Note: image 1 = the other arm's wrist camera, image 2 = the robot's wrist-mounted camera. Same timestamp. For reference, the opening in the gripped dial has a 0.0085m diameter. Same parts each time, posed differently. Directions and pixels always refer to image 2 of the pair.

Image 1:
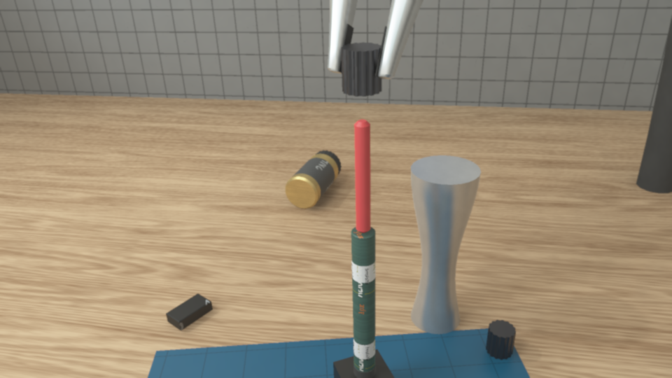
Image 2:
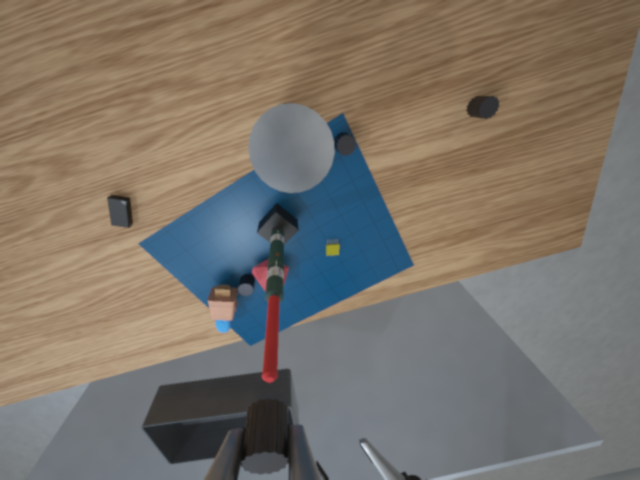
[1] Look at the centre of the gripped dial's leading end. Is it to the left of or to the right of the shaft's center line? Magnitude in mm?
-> 0 mm
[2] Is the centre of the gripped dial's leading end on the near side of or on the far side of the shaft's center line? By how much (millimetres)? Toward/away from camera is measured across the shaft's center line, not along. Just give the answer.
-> 0 mm
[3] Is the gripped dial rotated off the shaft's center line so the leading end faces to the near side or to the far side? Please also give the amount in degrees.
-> 0 deg
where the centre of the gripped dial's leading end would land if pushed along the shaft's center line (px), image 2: (269, 379)

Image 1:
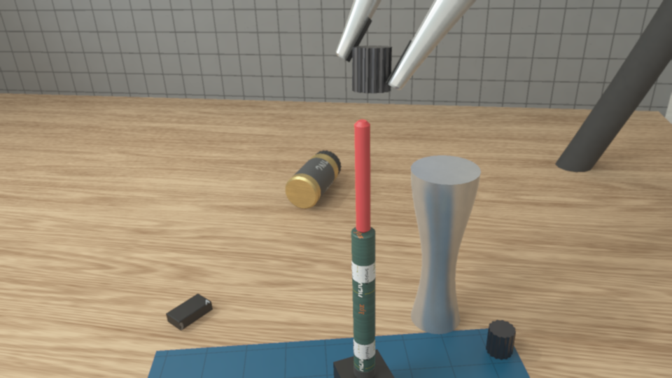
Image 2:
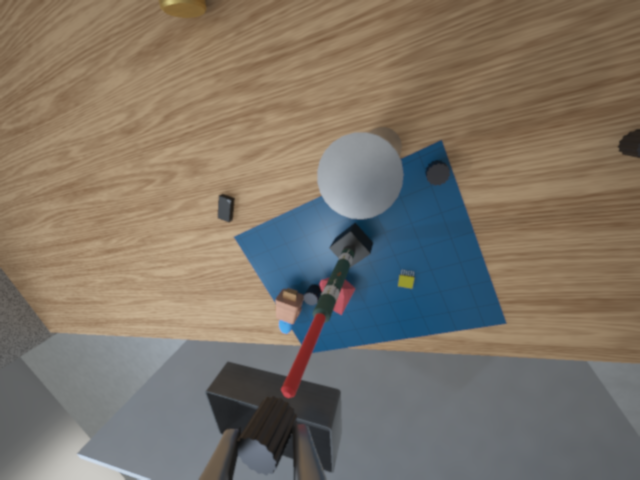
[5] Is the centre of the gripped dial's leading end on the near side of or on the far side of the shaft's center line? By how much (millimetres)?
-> 7 mm to the near side
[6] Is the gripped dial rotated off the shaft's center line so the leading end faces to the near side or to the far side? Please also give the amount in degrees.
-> 7 deg to the far side
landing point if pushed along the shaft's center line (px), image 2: (290, 387)

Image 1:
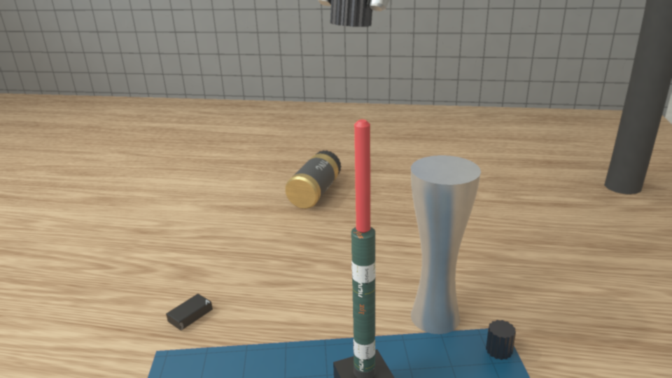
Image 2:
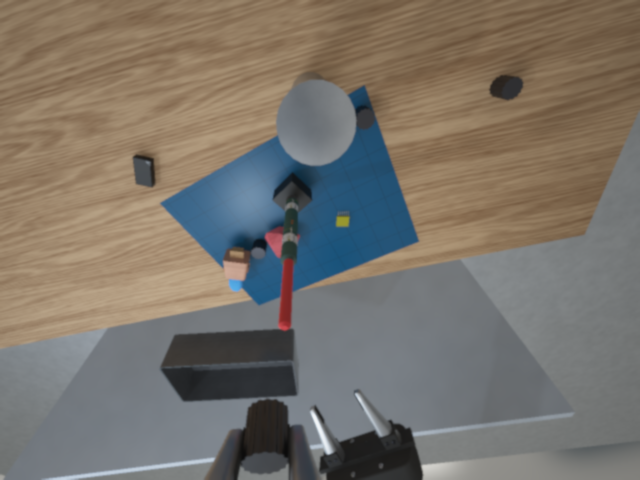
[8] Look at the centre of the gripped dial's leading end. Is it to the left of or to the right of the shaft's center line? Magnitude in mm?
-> 6 mm left
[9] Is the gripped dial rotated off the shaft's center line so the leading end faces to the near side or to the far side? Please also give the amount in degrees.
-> 7 deg to the far side
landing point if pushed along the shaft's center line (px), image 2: (275, 328)

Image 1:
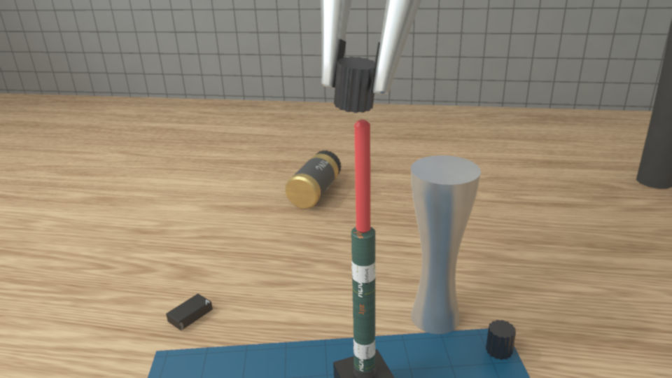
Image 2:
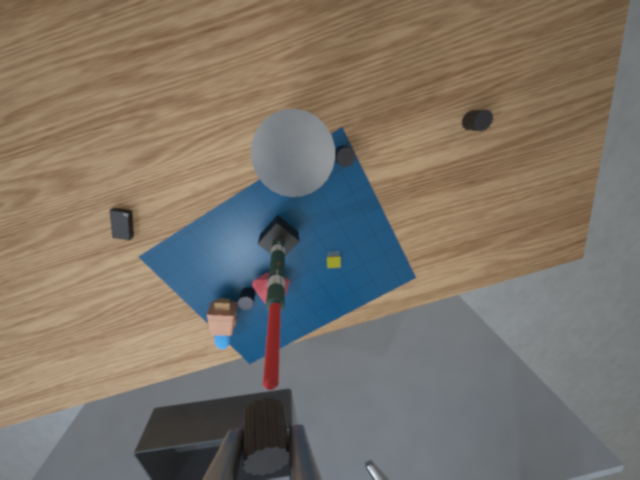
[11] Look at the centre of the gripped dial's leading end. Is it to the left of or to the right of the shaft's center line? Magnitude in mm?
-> 2 mm left
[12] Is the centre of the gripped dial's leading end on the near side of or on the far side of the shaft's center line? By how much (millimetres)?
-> 5 mm to the far side
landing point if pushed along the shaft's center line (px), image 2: (265, 393)

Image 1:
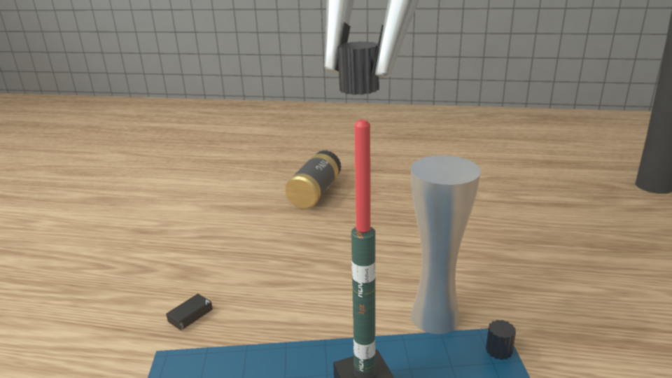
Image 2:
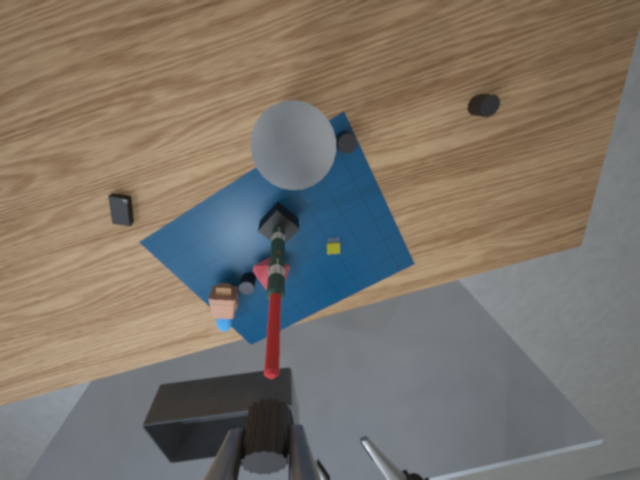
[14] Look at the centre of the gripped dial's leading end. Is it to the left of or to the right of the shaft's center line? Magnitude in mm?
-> 0 mm
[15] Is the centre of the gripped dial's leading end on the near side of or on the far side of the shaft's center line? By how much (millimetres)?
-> 2 mm to the far side
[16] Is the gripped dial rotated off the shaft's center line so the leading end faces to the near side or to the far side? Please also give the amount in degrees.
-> 1 deg to the far side
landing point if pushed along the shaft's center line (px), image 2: (270, 378)

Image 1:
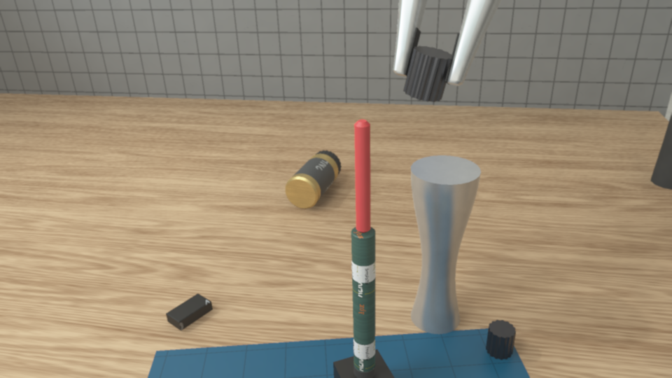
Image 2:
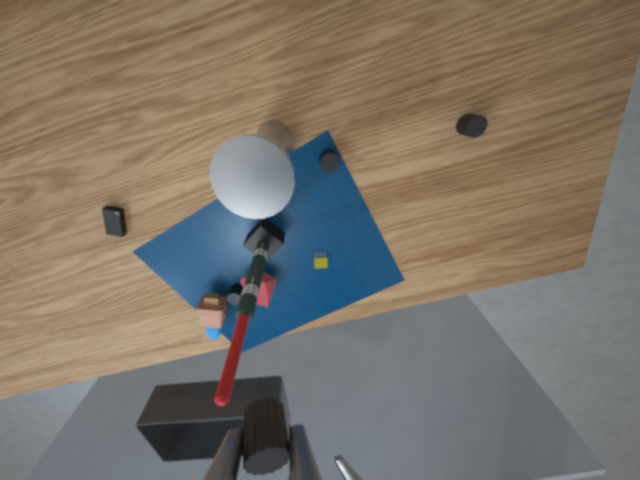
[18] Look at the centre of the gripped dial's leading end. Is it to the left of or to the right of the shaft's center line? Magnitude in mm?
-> 22 mm right
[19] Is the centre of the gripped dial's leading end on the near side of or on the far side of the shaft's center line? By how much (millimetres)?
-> 21 mm to the near side
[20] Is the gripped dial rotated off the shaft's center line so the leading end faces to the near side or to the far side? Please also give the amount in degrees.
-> 6 deg to the far side
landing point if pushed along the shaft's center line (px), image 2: (266, 386)
